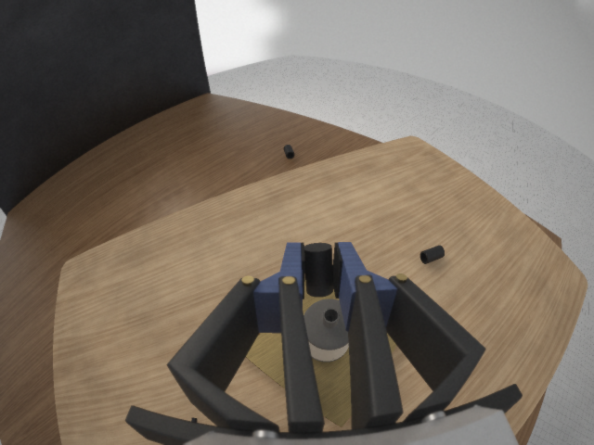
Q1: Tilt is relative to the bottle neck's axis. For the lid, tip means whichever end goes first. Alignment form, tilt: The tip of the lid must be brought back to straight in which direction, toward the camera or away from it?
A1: The tip must be brought back 33° away from the camera.
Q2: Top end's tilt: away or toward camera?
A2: away
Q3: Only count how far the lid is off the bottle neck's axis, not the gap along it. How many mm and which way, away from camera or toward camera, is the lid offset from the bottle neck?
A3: 2 mm away from the camera.
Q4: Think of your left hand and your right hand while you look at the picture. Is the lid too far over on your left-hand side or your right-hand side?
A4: It's too far over on the left-hand side.
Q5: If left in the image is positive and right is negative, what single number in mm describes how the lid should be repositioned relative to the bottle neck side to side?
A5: -8 mm
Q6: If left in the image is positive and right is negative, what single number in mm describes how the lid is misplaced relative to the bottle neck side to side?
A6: +8 mm
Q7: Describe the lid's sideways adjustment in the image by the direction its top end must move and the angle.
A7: Right, 7°
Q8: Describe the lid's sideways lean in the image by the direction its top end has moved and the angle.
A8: Left, 7°
